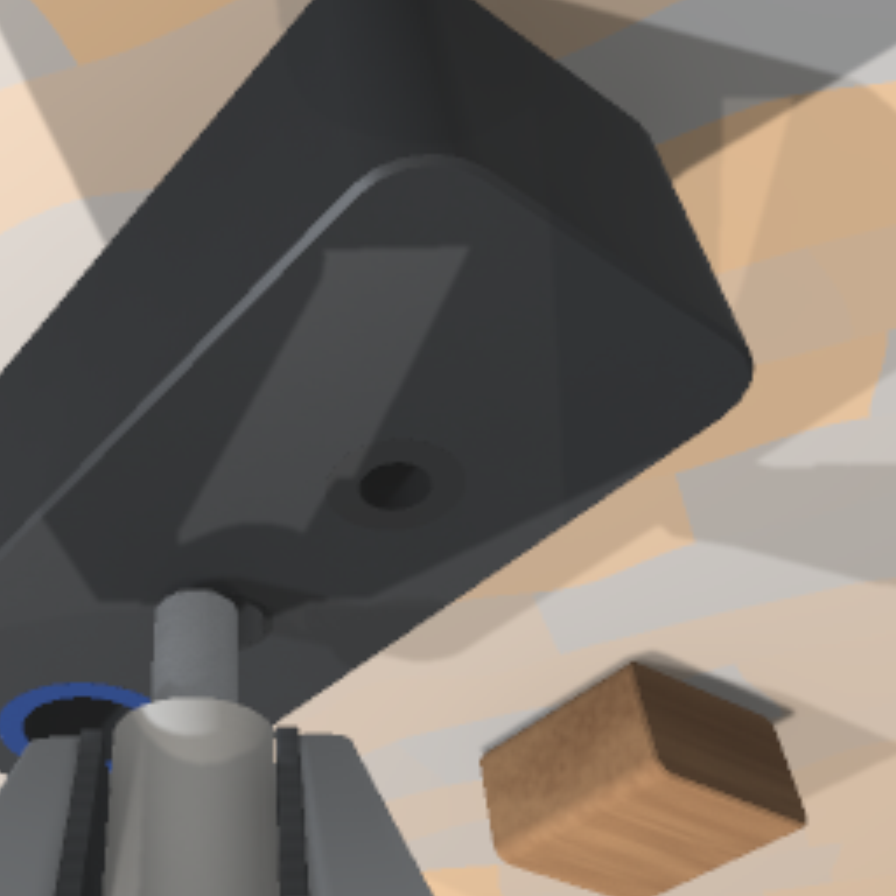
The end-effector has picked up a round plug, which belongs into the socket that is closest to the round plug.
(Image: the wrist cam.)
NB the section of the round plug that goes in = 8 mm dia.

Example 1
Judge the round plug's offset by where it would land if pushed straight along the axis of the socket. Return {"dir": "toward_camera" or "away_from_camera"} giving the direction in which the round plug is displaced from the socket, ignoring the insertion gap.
{"dir": "toward_camera"}
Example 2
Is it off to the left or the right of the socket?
left
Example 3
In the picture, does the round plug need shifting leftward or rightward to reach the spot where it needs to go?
It needs shifting rightward.
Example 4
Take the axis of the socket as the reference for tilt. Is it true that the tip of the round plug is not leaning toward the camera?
No
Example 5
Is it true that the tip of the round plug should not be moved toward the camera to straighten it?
Yes
